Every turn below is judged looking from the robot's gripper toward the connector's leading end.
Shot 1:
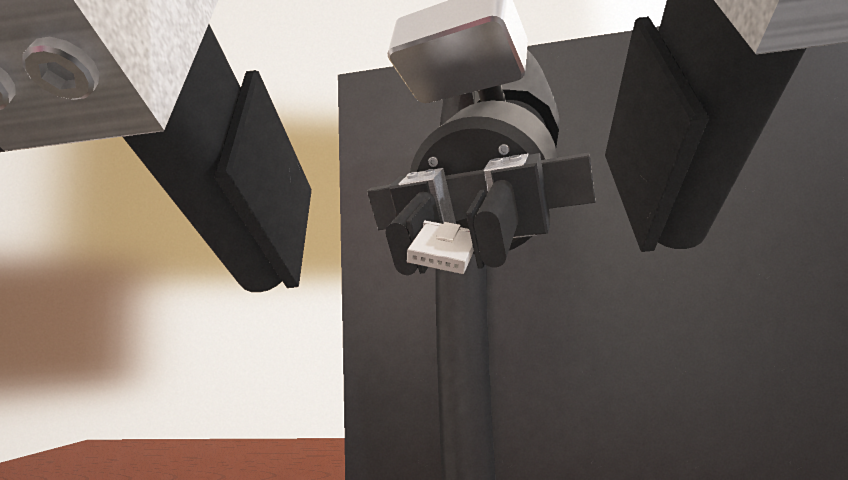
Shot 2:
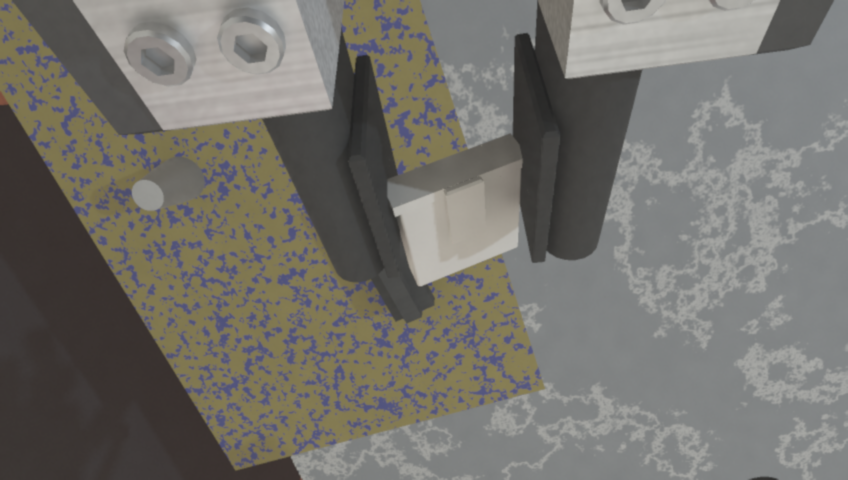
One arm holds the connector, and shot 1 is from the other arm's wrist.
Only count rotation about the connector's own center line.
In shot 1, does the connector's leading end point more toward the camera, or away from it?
toward

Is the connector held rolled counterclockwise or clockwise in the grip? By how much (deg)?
counterclockwise, 19°

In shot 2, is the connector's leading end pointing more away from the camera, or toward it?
away

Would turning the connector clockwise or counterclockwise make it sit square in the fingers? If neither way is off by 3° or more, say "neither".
clockwise
